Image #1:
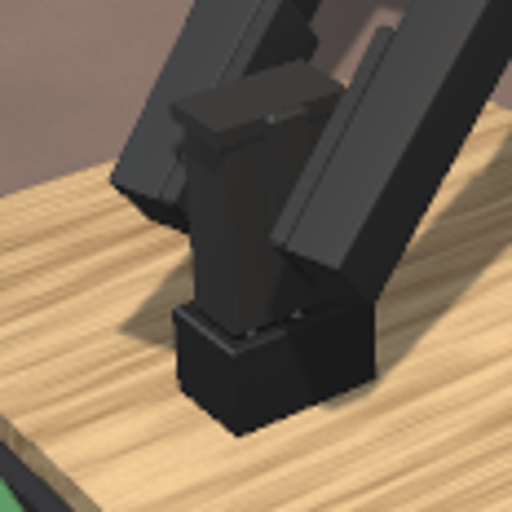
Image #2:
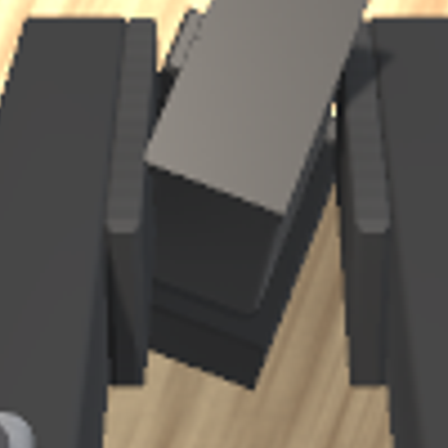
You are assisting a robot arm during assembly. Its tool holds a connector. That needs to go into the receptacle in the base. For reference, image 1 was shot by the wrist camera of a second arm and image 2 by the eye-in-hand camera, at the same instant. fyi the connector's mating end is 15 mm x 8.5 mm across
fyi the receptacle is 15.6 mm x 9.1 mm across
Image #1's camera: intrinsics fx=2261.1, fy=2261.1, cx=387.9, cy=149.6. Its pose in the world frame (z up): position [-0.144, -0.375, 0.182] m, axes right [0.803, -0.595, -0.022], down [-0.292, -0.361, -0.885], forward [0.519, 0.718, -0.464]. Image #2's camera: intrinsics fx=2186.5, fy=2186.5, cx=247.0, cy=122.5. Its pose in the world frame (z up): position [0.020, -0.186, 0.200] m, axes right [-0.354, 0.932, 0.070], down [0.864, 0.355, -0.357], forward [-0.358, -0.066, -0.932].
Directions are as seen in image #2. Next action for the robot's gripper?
It's lined up and straight, so guide it straight in.
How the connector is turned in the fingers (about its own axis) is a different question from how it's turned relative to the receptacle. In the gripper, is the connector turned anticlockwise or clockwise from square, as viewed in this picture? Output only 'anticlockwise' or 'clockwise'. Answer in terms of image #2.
clockwise
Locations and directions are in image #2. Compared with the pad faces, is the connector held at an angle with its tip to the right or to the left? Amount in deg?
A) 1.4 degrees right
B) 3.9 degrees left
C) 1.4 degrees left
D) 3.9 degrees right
B
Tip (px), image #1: [270, 299]
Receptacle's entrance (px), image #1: [273, 300]
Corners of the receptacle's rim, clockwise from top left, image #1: [191, 307], [308, 261], [355, 294], [236, 342]
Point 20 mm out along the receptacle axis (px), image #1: [264, 138]
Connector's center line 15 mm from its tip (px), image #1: [264, 179]
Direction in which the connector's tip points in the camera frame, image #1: [0.02, 0.88, 0.47]
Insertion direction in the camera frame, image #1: [0.02, 0.89, 0.46]
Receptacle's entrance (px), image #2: [232, 204]
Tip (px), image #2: [235, 202]
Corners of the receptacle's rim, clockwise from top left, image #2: [212, 88], [329, 132], [253, 325], [132, 278]
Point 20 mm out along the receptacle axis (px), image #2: [252, 101]
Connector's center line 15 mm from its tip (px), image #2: [250, 127]
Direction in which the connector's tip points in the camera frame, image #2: [-0.07, 0.36, 0.93]
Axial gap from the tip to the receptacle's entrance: 0.2 mm
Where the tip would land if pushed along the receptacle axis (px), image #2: [235, 202]
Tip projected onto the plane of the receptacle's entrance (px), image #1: [270, 300]
